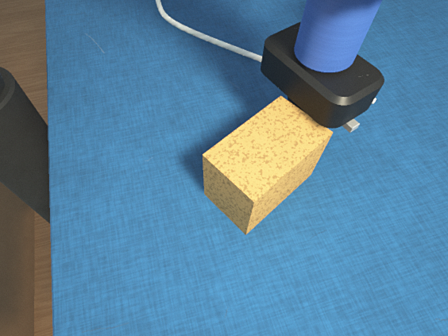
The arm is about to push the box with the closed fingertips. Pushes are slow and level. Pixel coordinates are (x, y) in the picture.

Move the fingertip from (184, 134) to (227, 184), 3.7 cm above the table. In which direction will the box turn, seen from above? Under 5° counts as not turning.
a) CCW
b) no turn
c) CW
a
